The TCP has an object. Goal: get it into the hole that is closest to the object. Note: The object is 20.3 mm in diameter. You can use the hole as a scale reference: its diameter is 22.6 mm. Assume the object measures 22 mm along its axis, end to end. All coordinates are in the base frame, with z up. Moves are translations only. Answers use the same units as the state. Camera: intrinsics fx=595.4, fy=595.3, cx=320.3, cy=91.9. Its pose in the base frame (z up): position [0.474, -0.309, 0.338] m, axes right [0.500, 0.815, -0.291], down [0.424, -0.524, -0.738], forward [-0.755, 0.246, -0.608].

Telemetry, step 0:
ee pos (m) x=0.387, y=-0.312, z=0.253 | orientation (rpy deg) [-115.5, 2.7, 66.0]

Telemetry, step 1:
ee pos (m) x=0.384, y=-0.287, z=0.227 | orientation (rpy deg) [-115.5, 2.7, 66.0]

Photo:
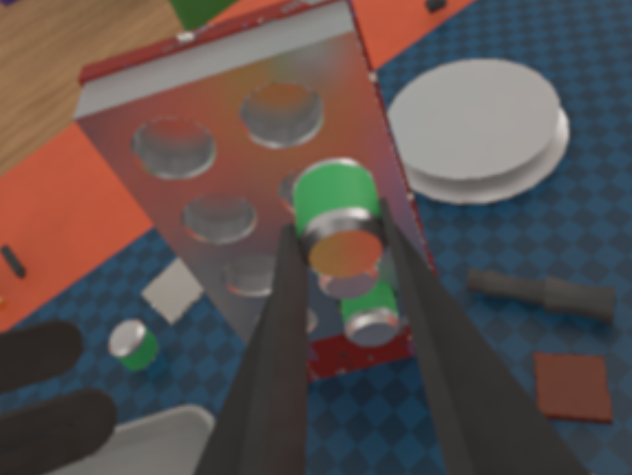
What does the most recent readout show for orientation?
[-115.5, 2.7, 66.0]
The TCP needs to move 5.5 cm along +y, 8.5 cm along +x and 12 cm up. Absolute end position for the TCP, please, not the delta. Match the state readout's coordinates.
x=0.469, y=-0.232, z=0.347
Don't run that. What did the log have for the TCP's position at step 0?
x=0.387, y=-0.312, z=0.253
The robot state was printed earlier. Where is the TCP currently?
x=0.384, y=-0.287, z=0.227
